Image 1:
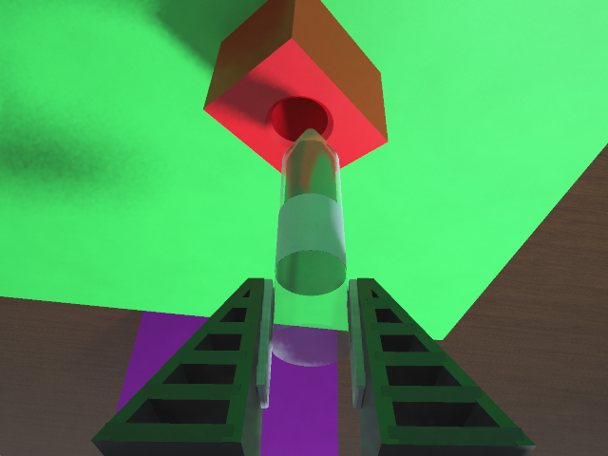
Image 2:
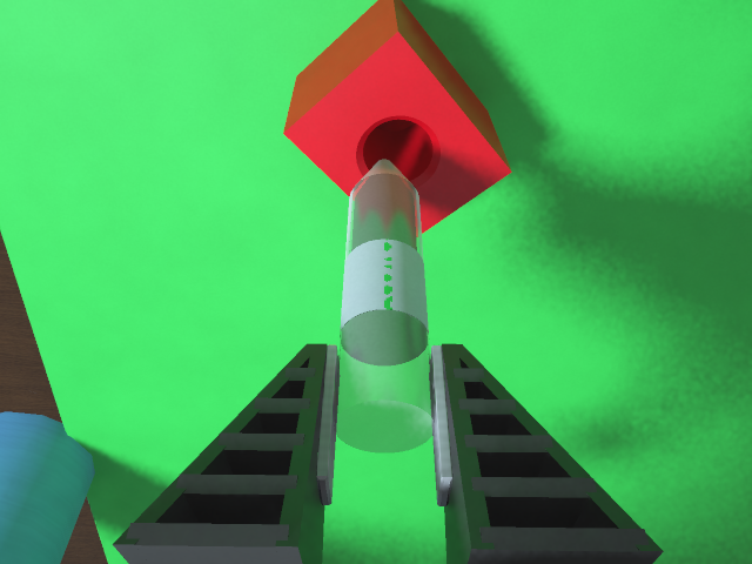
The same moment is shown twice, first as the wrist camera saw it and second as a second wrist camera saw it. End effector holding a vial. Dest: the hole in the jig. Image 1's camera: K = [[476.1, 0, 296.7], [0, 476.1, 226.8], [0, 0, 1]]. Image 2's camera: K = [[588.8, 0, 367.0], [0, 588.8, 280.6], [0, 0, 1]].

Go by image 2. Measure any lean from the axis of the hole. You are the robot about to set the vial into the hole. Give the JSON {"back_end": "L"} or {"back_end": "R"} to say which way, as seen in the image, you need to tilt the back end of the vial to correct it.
{"back_end": "R"}
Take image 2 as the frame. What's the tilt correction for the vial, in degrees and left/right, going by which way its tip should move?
2° left
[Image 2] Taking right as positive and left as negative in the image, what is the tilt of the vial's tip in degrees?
2°
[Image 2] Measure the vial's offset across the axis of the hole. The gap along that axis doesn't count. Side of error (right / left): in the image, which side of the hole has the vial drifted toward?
Left
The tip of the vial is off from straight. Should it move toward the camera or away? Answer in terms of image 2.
away
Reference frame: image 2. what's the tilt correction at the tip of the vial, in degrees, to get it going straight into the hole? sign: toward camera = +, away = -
-6°
